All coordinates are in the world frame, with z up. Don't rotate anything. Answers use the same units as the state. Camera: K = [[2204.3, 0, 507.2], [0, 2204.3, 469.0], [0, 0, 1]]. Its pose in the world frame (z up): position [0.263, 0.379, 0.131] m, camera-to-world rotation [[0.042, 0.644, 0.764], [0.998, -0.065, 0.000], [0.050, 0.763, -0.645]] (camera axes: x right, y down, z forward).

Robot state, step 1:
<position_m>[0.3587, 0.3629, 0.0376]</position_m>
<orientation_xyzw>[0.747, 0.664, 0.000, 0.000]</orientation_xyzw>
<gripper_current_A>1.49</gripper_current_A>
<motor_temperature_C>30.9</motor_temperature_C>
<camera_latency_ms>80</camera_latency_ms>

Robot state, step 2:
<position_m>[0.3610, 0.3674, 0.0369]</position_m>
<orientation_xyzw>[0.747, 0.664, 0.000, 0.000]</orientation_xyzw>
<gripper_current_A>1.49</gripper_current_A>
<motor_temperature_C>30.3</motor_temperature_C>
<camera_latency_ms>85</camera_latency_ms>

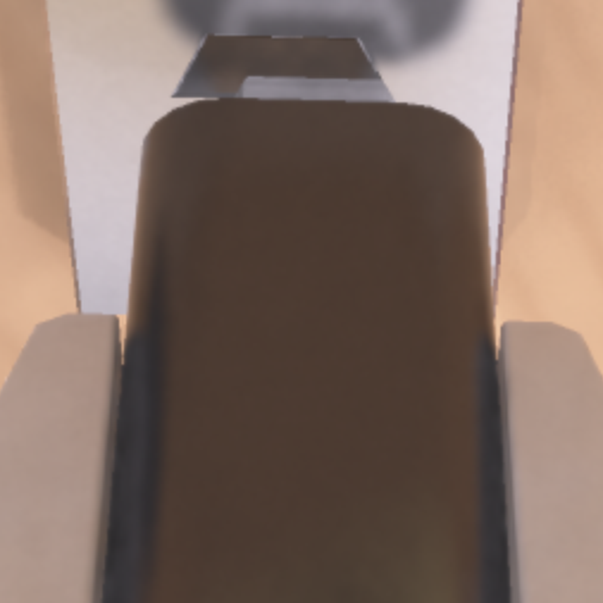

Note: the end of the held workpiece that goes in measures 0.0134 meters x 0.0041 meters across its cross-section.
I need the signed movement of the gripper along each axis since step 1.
[0.0023, 0.0045, -0.0007]

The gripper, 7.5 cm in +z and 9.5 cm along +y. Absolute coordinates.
[0.3610, 0.4624, 0.1119]
